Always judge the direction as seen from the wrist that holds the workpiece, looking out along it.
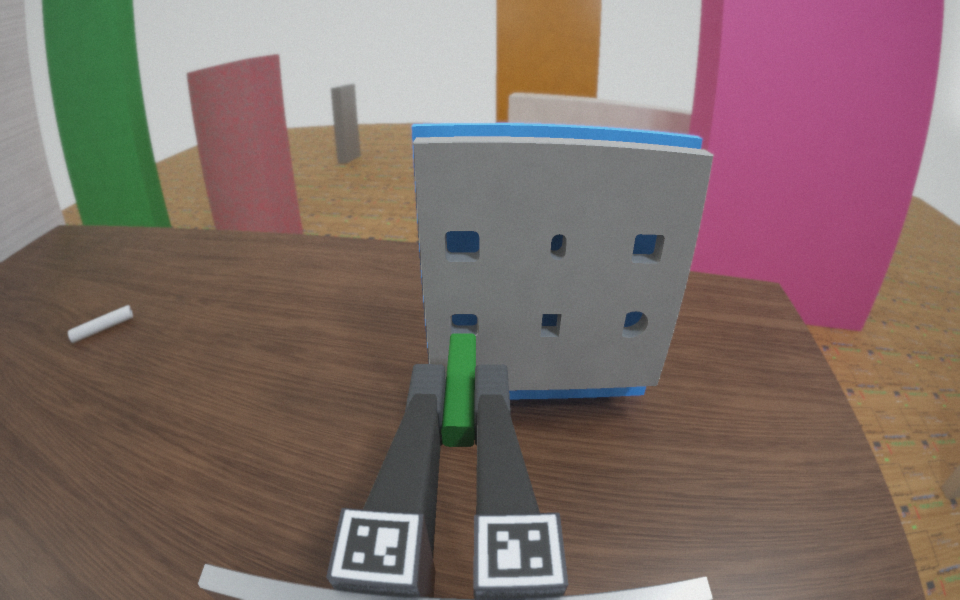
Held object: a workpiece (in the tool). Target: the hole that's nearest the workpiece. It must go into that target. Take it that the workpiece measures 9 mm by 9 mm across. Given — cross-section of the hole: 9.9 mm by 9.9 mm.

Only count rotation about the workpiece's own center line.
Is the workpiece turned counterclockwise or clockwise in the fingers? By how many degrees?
0°
